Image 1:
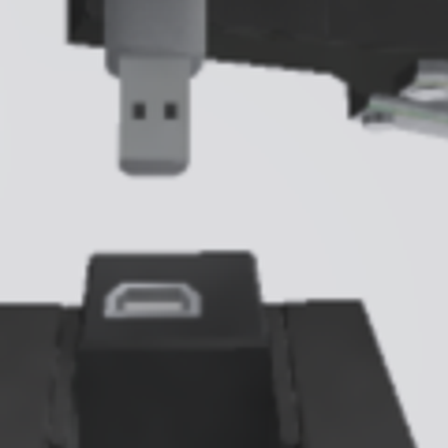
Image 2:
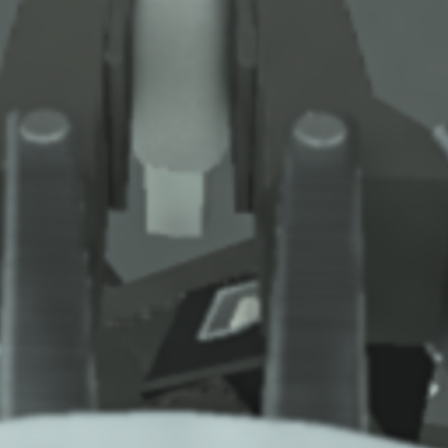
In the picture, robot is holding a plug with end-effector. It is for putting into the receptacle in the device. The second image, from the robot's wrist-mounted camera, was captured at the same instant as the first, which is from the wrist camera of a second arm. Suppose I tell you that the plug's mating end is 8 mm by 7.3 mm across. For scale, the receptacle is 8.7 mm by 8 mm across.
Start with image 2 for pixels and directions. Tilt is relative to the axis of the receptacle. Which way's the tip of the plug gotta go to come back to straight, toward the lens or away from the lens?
Toward
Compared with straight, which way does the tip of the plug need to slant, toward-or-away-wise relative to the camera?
Toward the camera
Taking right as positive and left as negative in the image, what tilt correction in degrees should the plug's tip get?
25°
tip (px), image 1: [153, 169]
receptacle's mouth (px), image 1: [152, 299]
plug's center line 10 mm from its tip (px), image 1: [154, 84]
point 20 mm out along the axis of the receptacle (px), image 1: [150, 133]
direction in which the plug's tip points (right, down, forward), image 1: [-0.02, 0.99, -0.14]
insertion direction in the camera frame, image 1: [0.04, 0.92, 0.40]
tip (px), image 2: [180, 219]
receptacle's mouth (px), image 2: [238, 307]
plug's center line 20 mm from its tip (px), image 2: [181, 97]
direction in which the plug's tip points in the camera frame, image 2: [0.05, 0.87, 0.50]
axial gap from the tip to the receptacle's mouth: 15.9 mm
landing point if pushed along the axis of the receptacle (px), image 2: [237, 309]
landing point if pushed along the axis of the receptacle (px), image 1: [155, 299]
